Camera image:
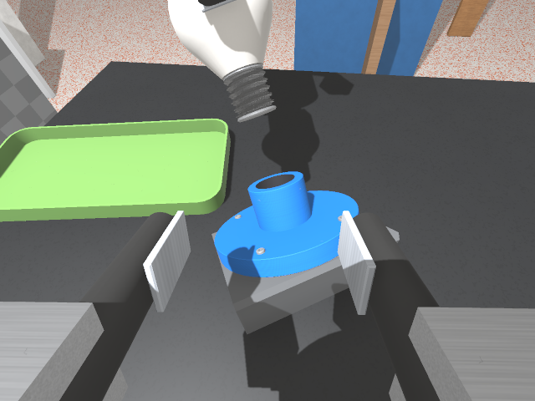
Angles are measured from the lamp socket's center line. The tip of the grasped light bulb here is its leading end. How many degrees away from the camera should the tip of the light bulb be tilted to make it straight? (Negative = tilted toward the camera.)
5°
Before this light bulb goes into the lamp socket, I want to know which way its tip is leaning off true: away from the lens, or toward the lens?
Toward the lens
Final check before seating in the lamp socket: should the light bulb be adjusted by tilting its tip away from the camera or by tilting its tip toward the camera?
It should be adjusted by tilting its tip 5° away from the camera.
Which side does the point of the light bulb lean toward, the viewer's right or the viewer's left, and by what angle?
The viewer's right, 4°
